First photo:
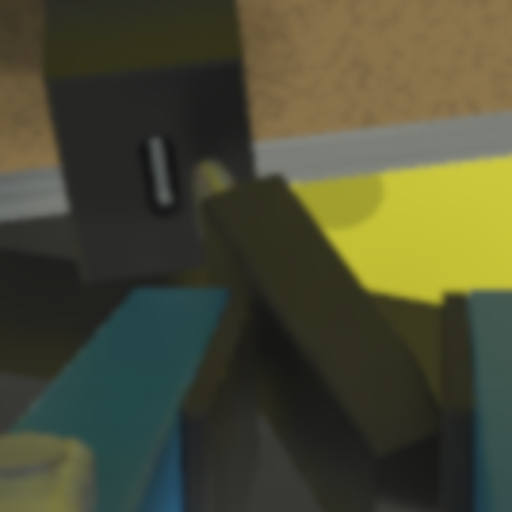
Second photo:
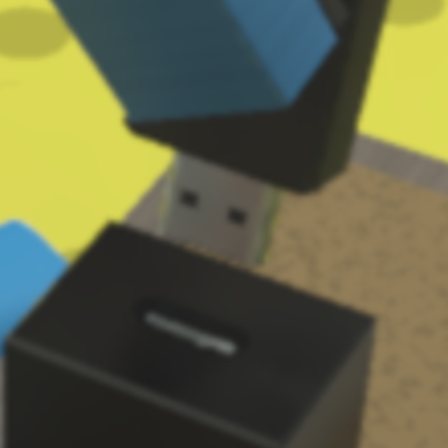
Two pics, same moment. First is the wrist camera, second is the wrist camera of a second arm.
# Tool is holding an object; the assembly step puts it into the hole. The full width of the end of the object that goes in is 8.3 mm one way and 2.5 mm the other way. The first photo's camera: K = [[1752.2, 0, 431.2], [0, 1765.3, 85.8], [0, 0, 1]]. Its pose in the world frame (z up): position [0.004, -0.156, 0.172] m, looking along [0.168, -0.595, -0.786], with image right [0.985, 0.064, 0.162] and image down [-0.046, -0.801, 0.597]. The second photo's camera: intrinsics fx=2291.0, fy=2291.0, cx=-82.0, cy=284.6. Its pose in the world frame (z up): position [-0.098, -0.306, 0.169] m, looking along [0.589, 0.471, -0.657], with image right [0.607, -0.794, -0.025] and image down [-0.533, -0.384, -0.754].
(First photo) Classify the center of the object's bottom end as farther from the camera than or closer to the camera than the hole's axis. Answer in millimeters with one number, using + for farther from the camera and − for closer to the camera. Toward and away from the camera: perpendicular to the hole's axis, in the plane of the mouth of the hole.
-0.8

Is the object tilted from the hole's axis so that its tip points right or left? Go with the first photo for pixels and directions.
left

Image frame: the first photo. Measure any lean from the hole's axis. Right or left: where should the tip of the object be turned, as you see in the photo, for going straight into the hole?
right

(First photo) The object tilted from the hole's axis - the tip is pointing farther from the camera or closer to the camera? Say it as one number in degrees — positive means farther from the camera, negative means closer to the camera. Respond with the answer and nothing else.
1

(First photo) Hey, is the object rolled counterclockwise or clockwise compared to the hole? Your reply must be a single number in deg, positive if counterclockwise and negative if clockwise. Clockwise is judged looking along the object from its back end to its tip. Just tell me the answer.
-1

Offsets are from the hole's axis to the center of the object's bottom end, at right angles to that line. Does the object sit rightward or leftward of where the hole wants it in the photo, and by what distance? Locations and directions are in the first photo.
Rightward, 3.7 mm

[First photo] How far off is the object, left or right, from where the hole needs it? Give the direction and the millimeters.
3.7 mm right
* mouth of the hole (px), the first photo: (160, 177)
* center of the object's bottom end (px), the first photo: (209, 199)
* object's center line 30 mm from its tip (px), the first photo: (384, 460)
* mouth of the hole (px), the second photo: (190, 324)
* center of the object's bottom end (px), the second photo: (210, 246)
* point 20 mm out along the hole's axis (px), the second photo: (207, 90)
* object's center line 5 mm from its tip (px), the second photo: (226, 180)
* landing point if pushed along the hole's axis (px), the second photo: (207, 291)
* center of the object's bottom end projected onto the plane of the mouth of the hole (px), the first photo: (206, 166)

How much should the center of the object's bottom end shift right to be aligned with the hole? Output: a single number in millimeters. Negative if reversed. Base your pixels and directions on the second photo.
-1.0

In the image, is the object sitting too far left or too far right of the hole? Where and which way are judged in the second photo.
Right

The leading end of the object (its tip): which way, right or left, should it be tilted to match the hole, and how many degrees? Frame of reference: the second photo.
Right, 8°

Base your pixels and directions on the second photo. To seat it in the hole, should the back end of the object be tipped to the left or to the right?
left
